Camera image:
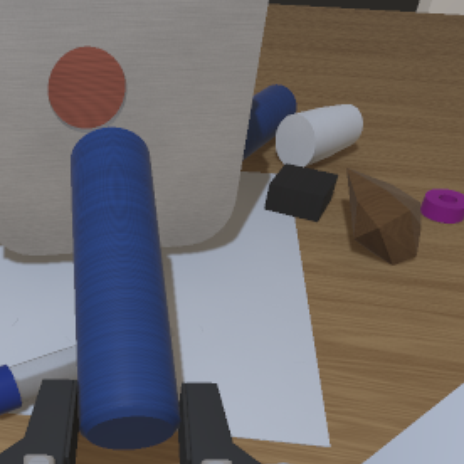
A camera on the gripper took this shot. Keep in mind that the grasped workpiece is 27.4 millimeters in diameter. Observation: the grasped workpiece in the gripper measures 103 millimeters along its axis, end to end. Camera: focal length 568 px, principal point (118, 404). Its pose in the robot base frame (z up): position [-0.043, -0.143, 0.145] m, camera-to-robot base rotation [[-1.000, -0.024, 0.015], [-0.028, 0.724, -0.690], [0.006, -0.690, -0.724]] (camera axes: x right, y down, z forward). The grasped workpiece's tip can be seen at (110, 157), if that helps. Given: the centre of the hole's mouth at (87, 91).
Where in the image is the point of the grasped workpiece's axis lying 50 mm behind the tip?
(118, 274)

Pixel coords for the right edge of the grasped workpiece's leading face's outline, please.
(143, 150)

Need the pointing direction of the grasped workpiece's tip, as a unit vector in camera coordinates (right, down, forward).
[-0.06, -0.90, 0.43]

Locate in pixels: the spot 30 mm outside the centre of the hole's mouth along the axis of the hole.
(96, 122)

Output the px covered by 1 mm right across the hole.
2.7

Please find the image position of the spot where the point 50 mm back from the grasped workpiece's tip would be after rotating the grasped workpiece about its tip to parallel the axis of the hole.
(131, 231)

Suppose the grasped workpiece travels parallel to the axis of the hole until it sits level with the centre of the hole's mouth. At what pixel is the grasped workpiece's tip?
(99, 122)

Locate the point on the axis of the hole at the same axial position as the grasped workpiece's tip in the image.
(97, 124)

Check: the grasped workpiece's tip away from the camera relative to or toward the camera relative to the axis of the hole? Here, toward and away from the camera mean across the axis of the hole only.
away

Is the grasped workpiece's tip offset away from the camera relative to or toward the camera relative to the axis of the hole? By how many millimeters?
away, 11.8 mm

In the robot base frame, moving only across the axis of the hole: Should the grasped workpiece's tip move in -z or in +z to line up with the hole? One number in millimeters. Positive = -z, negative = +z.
-11.0

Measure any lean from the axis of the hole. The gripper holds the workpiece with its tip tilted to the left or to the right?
The tip is tilted to the right.

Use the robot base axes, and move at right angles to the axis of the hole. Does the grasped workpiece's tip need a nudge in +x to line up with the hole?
yes

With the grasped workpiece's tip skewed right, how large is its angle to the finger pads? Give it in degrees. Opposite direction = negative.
-5

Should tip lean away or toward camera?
away

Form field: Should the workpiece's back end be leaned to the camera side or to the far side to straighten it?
The back end should be leaned 17° to the camera side.

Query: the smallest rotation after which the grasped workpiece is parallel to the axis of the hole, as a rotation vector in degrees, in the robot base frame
[18, 3, 4]

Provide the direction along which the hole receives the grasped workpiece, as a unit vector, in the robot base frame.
[0.16, -0.99, 0.00]

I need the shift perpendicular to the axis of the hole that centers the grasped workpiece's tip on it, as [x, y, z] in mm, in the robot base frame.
[4.2, 0.7, 11.0]
